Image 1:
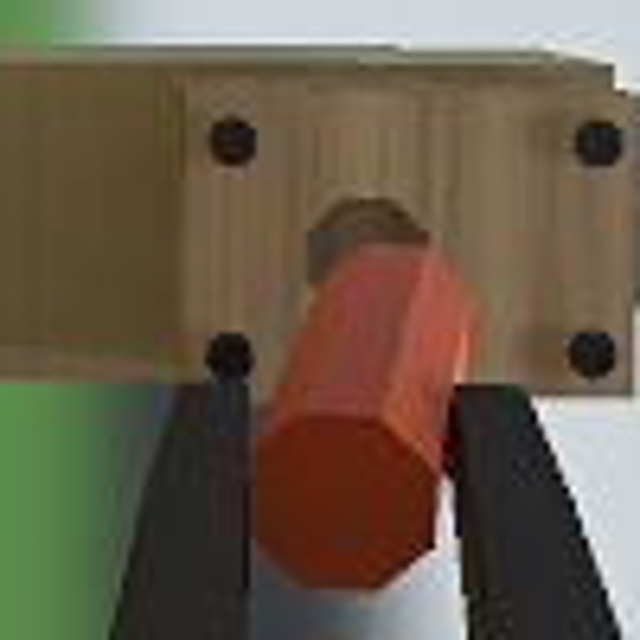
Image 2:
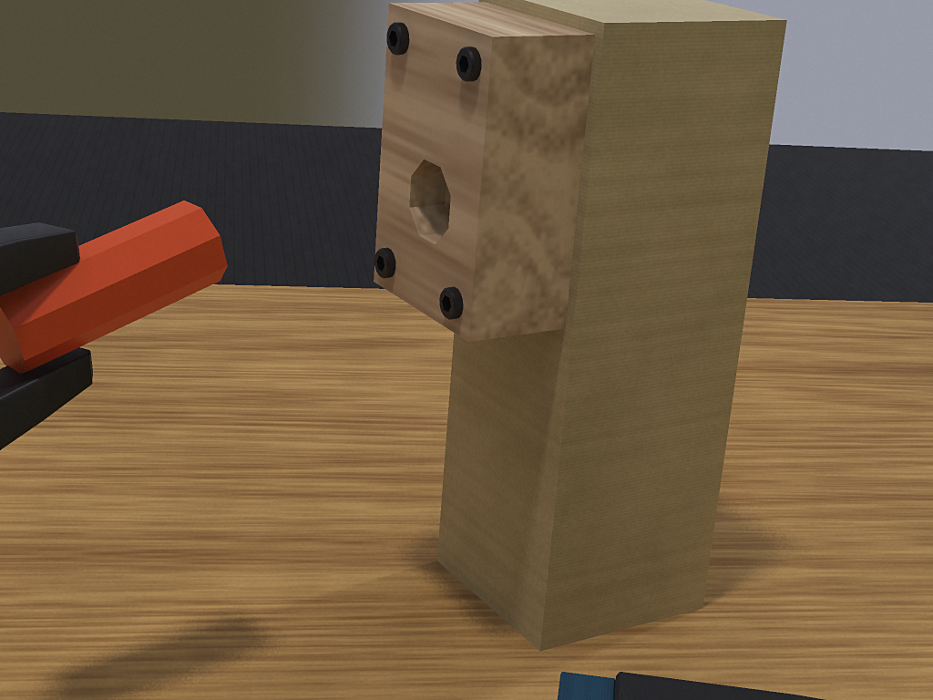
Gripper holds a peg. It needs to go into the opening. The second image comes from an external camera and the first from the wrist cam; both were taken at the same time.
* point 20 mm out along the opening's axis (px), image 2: (329, 210)
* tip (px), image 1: (393, 315)
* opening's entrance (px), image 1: (366, 259)
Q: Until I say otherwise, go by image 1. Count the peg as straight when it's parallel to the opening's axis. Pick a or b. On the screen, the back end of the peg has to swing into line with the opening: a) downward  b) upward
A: b
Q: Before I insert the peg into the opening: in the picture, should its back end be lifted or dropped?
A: Lifted
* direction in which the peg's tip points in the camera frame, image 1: [0.18, -0.25, 0.95]
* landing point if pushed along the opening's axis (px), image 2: (422, 221)
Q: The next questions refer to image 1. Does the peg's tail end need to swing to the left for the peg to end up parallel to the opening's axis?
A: no
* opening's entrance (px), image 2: (429, 201)
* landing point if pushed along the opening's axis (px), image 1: (330, 240)
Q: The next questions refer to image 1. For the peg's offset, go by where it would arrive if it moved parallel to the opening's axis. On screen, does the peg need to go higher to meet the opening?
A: No
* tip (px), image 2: (202, 240)
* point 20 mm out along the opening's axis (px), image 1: (395, 292)
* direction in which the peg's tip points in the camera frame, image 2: [0.75, -0.42, 0.52]
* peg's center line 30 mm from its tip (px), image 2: (43, 312)
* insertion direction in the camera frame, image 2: [0.85, -0.12, 0.51]
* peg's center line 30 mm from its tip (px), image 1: (352, 457)
